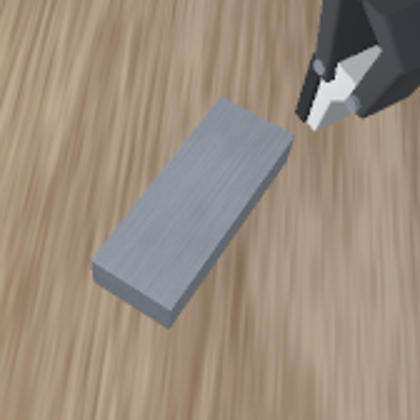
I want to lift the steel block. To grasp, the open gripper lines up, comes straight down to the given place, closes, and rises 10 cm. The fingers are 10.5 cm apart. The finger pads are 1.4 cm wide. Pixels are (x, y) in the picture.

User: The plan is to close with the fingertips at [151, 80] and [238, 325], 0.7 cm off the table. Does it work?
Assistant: Yes.
